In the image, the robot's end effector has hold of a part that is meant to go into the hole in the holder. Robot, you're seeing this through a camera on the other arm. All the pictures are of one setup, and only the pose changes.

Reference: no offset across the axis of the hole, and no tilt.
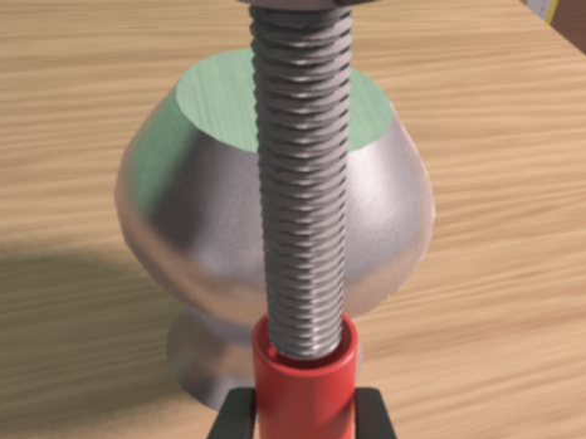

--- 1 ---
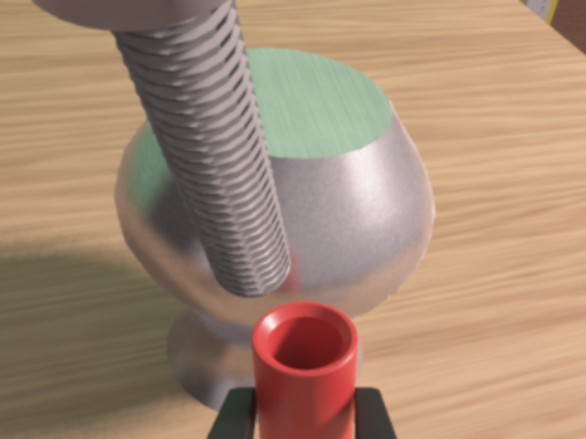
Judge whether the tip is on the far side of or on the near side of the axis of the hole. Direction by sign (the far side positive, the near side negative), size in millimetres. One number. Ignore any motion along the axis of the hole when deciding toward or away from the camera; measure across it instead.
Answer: 3

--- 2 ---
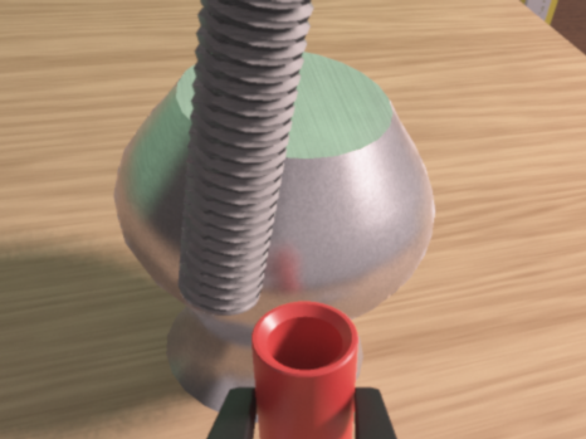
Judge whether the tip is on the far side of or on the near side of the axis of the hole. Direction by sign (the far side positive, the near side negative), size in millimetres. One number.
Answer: -6

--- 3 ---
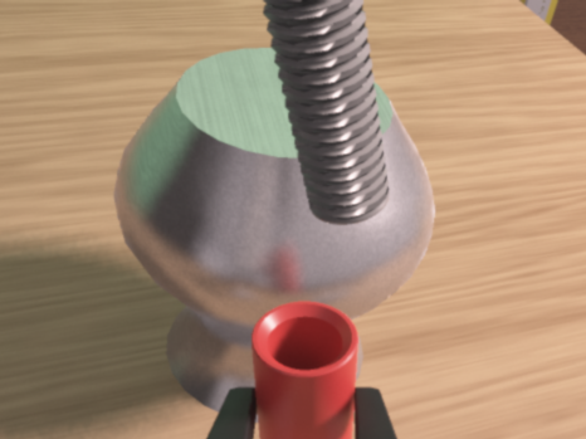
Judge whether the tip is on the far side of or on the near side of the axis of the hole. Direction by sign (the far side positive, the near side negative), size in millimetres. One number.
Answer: 5
